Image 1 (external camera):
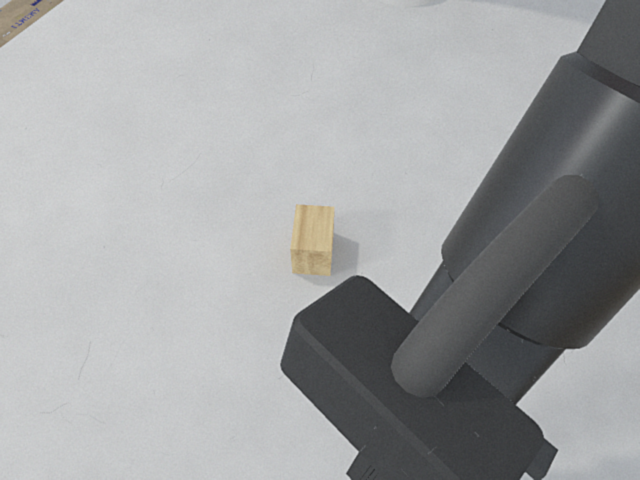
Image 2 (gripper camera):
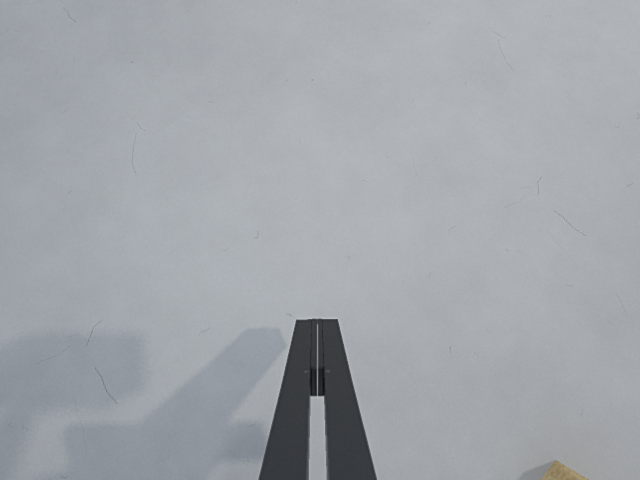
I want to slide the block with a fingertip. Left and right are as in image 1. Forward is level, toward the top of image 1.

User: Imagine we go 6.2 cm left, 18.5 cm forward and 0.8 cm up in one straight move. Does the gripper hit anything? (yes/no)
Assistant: no
